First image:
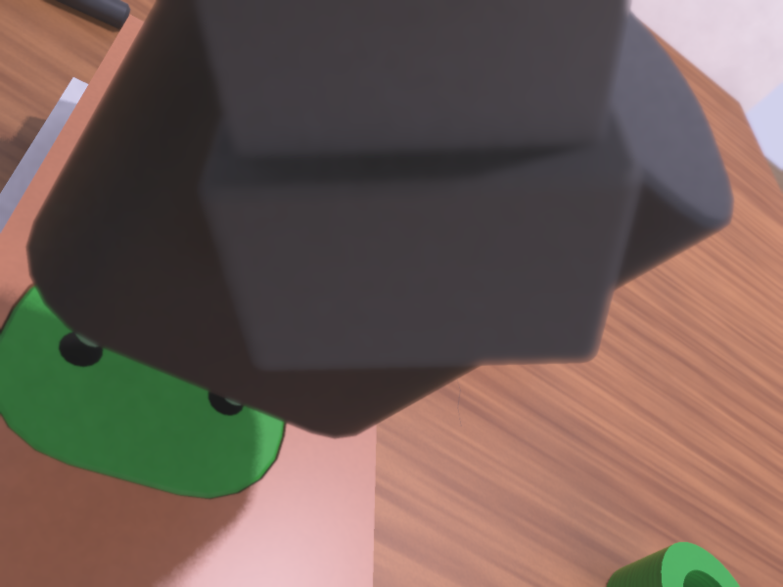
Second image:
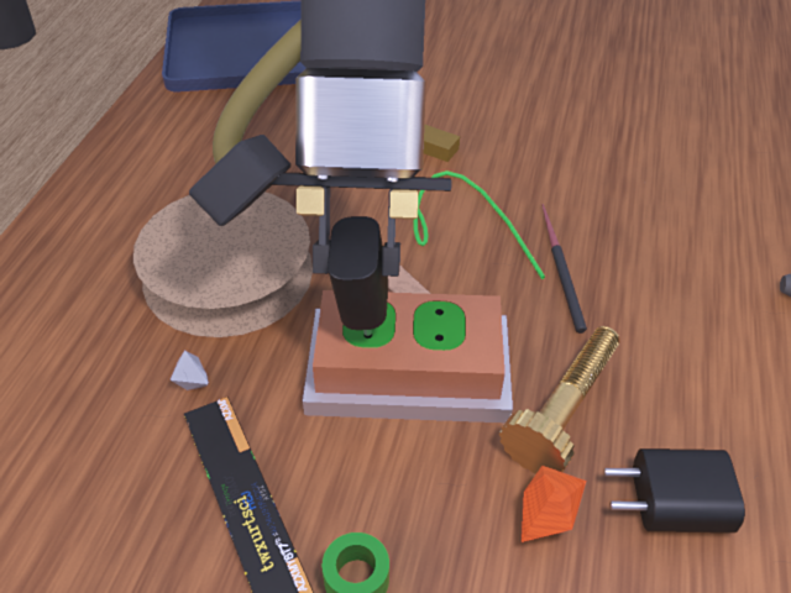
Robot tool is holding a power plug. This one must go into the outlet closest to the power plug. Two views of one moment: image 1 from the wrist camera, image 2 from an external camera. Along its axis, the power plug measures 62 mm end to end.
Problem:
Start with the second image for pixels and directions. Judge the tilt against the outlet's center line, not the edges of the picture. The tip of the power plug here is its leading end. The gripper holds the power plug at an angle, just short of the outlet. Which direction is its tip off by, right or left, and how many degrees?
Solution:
Right, 6.2 degrees
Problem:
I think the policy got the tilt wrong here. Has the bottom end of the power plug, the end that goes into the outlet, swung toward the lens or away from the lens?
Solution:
away
